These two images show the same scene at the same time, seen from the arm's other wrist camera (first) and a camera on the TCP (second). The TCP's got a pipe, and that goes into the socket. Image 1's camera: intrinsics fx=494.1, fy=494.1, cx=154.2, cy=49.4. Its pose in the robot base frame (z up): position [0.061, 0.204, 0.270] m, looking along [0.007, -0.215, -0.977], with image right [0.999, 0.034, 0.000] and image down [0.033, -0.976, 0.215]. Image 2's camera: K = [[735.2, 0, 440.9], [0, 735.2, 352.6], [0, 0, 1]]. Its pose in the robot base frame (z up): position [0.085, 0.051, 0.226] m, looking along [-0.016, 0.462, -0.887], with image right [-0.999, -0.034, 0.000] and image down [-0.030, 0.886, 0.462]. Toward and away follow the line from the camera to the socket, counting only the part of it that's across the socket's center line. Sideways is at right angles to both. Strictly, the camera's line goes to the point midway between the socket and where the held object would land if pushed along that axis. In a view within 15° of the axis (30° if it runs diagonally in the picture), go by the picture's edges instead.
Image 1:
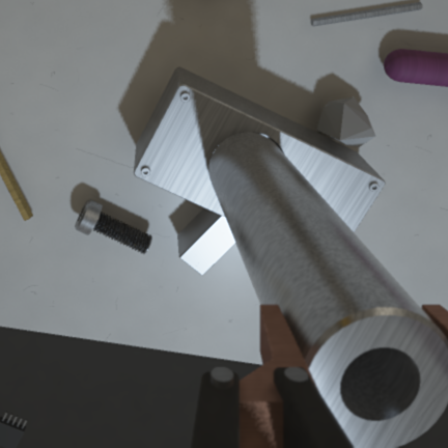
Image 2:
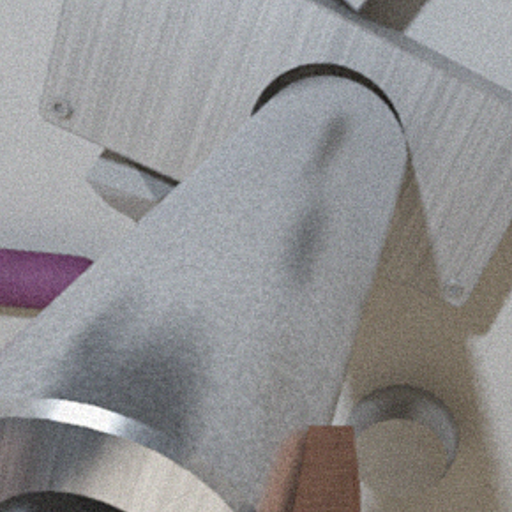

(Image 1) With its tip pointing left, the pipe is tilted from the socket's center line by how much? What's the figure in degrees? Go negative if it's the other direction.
4
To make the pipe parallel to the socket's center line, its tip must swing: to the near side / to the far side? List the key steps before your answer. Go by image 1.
If it were straight, the pipe would be seen about 28° from end-on
It's seen about 25° from end-on
Its tail end leans 28 - 25 = 3° to the near side, so its tip points to the far side
Answer: Near side
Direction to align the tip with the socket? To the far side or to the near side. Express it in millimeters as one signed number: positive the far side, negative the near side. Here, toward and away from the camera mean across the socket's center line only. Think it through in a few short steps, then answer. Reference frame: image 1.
Image 1: tip at (246, 168), socket at (247, 168)
Image 2: tip at (331, 155), socket at (326, 146)
Let g be the gap along the axis, d the offset away from image 1's camera, and s the offset to the right in image 1
s ≈ -0.7 mm
In image 1 it looks -0.3 mm out along the axis: 0.47 g + 0.88 d = -0.3
In image 2 it looks 1.2 mm out along the axis: 0.25 g - 0.5 d + 0.83 s = 1.2
Solving: g = 3.1 mm, d = -2.0 mm
Answer: 2.0
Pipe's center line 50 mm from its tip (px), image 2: (284, 231)
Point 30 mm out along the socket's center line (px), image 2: (307, 176)
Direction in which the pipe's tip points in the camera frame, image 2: [0.05, -0.52, 0.85]
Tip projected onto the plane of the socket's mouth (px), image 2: (332, 152)
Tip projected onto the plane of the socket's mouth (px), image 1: (245, 166)
